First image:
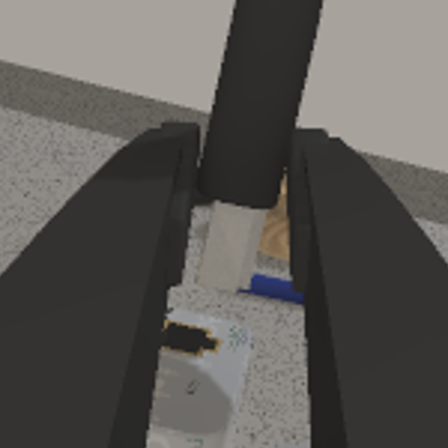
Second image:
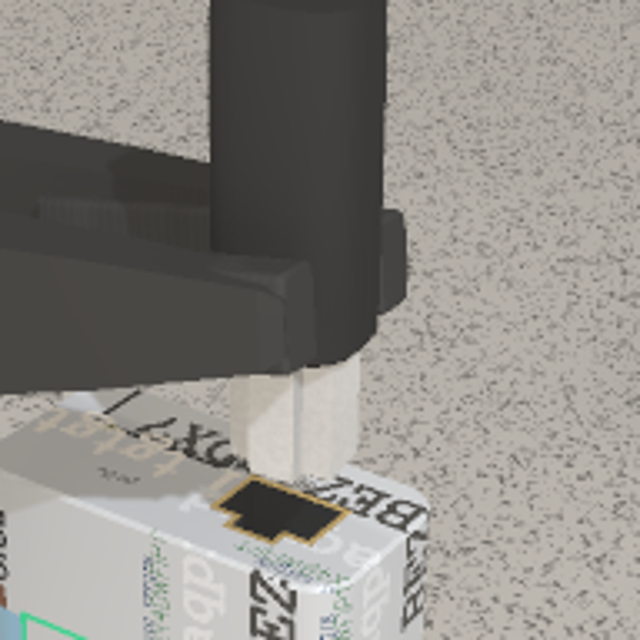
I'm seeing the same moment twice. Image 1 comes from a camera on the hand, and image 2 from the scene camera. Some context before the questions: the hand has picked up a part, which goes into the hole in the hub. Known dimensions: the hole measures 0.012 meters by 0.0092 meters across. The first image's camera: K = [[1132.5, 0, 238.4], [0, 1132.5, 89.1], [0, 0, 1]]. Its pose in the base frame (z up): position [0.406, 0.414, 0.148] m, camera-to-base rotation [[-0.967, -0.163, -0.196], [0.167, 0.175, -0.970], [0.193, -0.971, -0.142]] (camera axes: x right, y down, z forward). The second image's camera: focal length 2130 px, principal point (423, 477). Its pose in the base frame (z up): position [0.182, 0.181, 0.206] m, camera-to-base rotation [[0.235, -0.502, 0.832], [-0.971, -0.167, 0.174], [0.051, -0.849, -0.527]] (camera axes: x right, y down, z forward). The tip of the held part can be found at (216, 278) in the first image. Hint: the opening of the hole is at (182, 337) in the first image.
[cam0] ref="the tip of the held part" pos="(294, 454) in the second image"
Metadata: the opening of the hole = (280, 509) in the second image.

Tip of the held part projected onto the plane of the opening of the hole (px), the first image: (205, 334)
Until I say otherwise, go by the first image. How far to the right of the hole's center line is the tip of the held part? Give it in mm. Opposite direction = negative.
3.7
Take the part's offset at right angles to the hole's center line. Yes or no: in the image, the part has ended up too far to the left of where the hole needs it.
No
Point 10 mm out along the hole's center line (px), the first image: (194, 281)
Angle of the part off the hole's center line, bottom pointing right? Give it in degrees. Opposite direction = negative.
-1
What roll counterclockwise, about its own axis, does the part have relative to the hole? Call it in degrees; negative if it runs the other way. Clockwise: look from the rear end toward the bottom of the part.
7
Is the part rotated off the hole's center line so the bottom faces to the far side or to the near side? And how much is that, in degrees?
0°
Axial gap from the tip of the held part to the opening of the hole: 10.1 mm
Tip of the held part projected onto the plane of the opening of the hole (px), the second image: (292, 534)
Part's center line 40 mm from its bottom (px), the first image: (268, 49)
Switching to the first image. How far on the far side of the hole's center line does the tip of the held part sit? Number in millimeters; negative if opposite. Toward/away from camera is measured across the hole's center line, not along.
3.5
